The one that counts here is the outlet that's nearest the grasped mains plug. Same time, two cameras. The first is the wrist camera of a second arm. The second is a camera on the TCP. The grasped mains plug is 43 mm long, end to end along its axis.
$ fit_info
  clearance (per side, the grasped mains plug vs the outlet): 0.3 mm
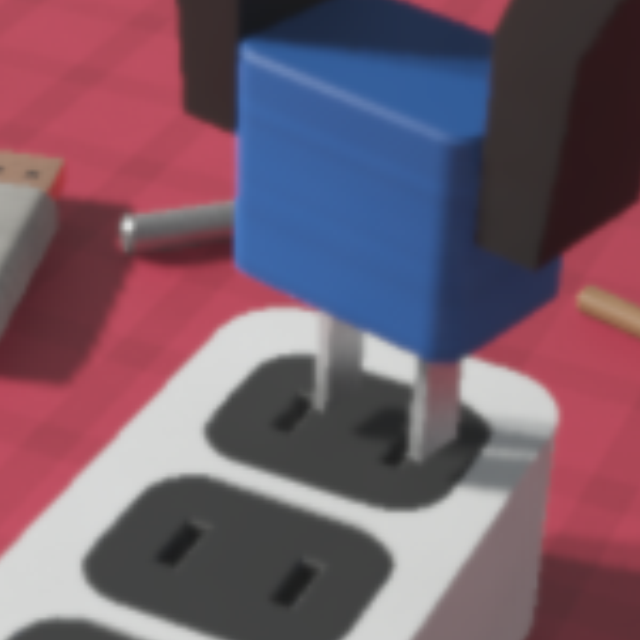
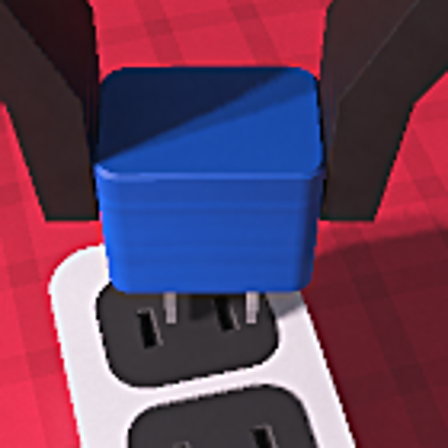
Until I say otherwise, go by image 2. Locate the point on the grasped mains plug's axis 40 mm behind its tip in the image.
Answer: (209, 131)

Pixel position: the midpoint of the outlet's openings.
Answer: (186, 319)

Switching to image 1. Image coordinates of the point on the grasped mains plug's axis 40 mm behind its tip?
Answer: (410, 84)

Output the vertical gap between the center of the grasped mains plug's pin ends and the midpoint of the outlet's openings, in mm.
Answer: 2 mm

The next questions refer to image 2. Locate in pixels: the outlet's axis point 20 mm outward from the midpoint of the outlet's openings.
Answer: (183, 243)

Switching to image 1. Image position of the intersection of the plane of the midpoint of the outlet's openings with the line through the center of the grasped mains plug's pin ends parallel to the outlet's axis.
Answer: (383, 440)

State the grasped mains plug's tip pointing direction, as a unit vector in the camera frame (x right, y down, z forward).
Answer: [-0.04, 0.83, 0.55]

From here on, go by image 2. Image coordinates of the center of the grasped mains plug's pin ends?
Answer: (211, 308)

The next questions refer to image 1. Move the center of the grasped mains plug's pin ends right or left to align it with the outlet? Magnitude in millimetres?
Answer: Left, 4 mm

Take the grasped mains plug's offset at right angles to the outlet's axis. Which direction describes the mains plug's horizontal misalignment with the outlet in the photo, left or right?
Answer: Right

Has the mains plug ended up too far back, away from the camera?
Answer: No

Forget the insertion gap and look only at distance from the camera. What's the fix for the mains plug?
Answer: Move it away from the camera.

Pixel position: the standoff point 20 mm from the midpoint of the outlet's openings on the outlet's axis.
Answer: (358, 270)

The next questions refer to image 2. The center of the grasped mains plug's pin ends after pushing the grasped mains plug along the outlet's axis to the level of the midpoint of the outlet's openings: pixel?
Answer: (211, 315)

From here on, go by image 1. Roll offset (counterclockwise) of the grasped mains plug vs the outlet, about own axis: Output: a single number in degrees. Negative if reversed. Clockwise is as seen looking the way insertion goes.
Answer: -14.0

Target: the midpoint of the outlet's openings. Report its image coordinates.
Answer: (348, 428)

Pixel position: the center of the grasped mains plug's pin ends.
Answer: (384, 424)

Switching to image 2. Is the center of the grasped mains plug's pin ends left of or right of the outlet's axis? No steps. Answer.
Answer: Right

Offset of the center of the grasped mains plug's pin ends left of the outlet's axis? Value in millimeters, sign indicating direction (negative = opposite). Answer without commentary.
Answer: -4
